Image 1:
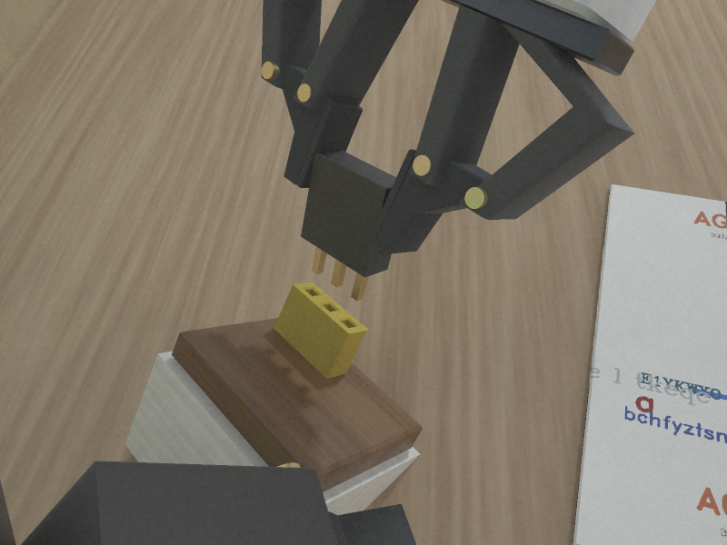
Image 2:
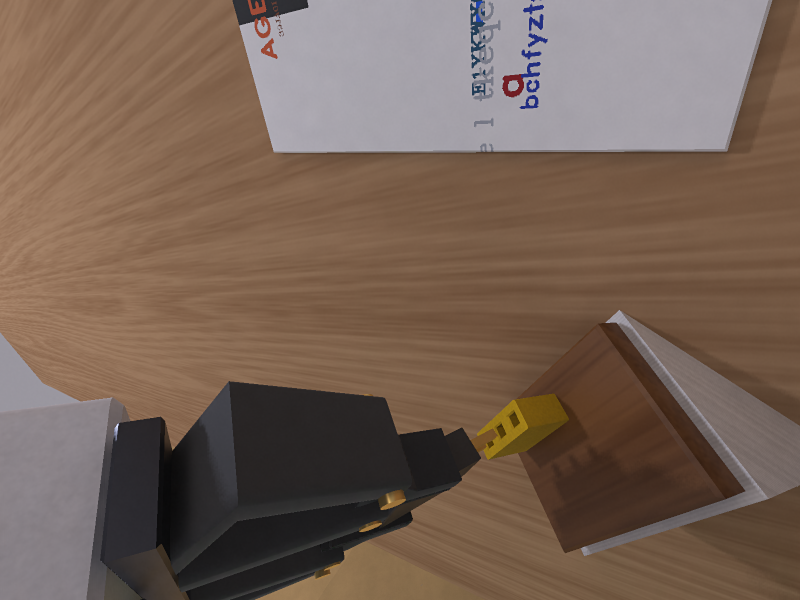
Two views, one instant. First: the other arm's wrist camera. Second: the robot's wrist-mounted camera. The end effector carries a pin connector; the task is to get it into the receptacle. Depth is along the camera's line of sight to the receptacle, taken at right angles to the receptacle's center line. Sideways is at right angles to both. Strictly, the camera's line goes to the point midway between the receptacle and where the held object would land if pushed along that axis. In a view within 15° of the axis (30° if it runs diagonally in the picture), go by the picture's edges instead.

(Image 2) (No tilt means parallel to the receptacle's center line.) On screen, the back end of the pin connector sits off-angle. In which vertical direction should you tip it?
Up
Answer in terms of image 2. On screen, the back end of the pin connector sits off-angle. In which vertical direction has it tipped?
Down
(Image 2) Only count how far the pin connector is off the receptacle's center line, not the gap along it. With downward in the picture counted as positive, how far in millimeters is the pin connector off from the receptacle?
+2.7 mm
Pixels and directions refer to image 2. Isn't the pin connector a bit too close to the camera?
Yes
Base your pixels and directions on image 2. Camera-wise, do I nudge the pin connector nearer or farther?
farther
